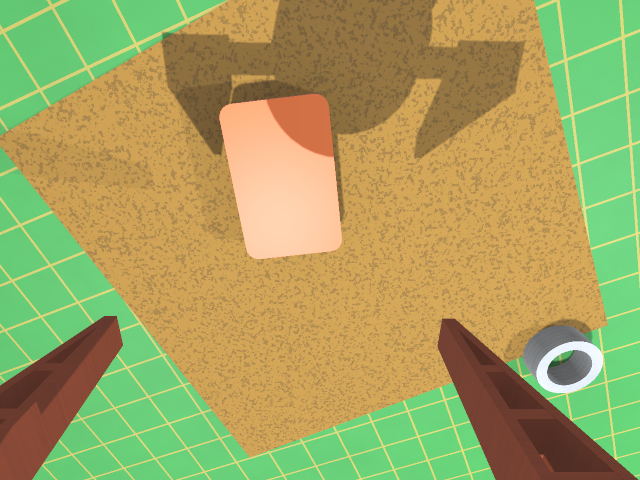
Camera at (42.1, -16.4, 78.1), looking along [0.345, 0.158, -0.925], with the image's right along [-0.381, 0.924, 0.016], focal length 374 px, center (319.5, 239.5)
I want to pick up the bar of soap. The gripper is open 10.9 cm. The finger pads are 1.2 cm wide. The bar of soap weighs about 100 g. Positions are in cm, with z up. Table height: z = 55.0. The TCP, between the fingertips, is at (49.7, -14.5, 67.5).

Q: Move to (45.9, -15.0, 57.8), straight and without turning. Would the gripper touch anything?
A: No.
